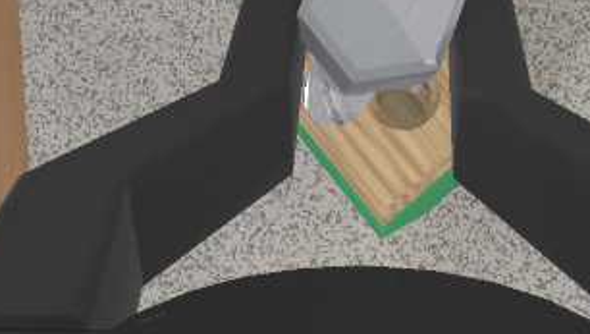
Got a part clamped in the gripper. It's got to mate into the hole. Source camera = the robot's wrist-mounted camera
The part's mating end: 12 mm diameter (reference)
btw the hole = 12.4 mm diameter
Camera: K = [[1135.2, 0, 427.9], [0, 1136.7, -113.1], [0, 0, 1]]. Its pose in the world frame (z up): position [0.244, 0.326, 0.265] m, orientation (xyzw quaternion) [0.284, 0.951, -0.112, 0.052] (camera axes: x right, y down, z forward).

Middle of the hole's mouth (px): [403, 92]
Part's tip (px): [333, 95]
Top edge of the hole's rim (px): [403, 64]
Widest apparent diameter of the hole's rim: 57 px
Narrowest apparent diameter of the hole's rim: 56 px
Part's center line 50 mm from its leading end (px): [362, 42]
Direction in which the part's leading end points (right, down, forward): [-0.16, 0.32, 0.93]
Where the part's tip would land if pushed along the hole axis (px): [338, 126]
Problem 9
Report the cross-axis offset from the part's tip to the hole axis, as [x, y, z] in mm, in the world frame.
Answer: [-15.2, 1.2, -4.2]
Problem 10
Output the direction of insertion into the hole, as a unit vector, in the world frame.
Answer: [0.27, 0.04, -0.96]
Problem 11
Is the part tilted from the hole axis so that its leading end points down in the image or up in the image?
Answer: Up
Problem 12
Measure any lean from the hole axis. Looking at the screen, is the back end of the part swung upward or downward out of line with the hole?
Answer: downward
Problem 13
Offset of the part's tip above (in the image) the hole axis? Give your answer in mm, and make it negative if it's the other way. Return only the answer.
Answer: -7.4
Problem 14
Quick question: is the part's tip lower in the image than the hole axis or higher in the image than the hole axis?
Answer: Lower
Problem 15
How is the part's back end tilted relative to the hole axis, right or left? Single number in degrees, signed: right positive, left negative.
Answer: +6
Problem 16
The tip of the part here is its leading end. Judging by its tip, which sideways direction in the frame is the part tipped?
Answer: Left
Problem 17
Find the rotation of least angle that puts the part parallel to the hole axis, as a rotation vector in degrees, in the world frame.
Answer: [5, 4, 2]
